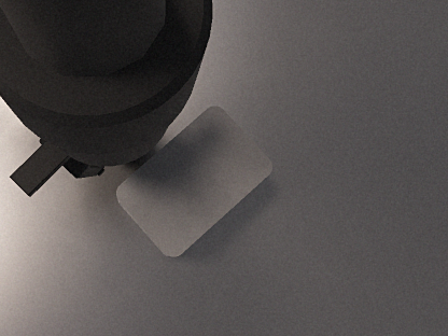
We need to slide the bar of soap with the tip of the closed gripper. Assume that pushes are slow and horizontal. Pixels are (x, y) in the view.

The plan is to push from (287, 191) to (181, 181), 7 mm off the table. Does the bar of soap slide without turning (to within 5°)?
No
